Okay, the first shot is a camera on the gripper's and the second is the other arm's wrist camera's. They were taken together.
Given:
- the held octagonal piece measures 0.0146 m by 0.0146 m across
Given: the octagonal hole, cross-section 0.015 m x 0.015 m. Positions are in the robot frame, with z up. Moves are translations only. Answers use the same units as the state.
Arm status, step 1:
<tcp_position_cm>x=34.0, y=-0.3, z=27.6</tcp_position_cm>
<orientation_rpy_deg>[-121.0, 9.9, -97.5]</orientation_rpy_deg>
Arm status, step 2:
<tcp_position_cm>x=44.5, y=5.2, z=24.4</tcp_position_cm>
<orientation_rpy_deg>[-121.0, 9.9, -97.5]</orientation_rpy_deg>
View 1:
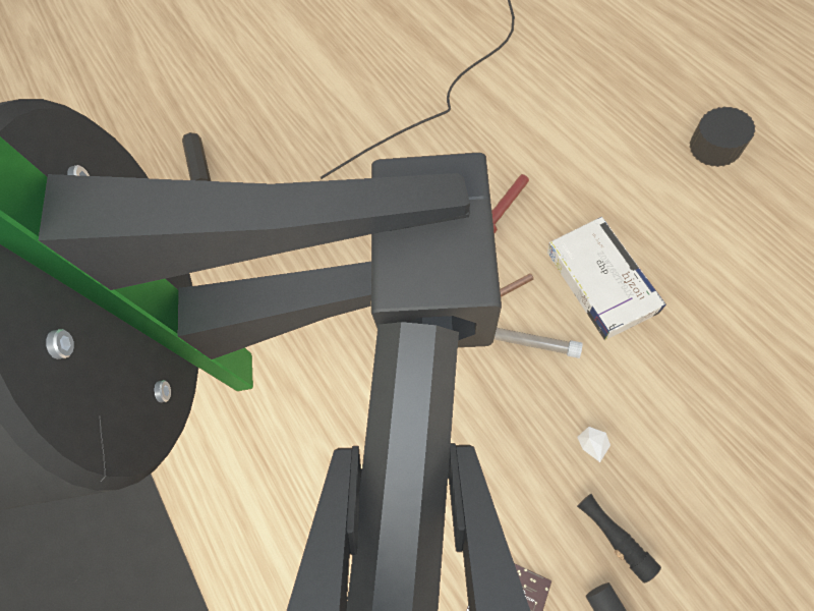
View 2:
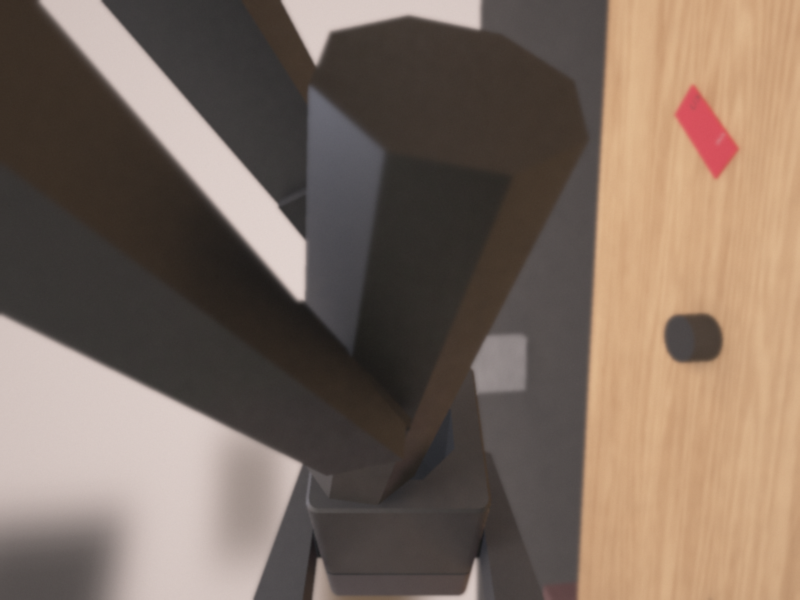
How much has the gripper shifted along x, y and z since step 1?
x=10.5, y=5.5, z=-3.2

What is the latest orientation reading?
[-121.0, 9.9, -97.5]
